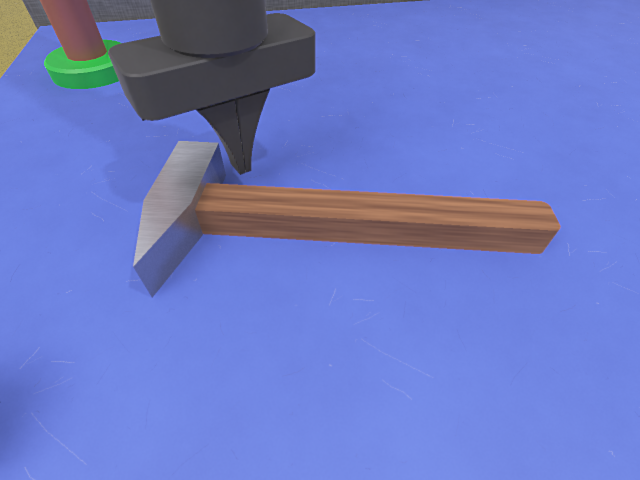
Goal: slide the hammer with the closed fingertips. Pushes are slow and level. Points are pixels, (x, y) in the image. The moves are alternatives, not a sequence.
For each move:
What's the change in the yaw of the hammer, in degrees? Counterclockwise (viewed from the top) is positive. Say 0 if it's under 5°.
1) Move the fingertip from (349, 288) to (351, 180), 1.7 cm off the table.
26
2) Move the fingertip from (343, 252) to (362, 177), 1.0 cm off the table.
31
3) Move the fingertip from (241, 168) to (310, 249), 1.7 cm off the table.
-32
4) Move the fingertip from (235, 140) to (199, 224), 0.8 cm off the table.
0
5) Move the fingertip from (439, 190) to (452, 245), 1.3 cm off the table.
-14
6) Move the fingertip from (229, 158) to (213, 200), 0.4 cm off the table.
0
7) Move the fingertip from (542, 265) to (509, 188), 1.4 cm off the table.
15
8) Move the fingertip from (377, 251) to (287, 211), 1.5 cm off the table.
16
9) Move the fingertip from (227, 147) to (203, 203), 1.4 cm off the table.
0
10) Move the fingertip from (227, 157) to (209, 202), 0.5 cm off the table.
0
